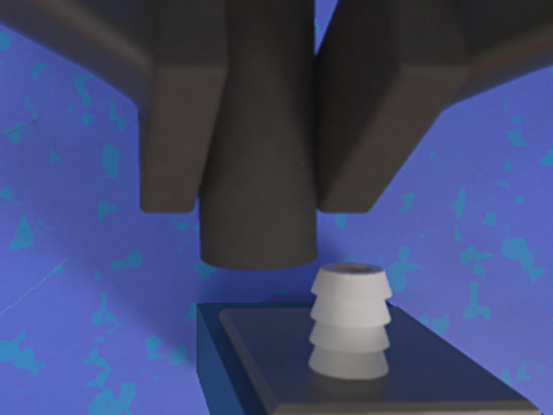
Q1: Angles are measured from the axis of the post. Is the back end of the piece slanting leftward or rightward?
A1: It slants leftward.
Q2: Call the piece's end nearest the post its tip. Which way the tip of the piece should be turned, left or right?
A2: It should be turned to the left.
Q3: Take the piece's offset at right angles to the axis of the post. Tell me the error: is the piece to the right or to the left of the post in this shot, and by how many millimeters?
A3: To the left, 11.9 millimeters
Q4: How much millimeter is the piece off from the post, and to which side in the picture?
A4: 11.9 mm to the left
